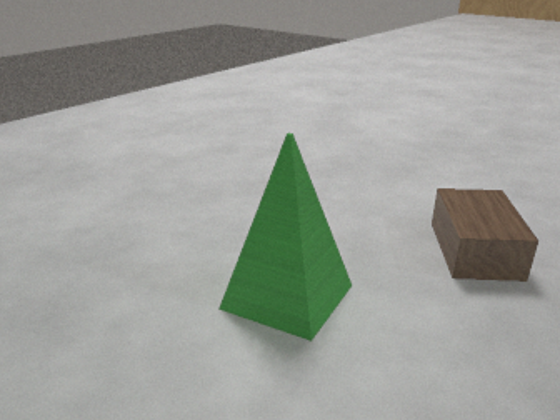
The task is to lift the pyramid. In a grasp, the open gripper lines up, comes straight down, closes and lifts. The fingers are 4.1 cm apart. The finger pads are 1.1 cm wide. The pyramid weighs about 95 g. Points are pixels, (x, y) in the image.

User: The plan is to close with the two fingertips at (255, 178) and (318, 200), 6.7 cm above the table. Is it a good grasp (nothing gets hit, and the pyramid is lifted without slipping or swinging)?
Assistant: Yes
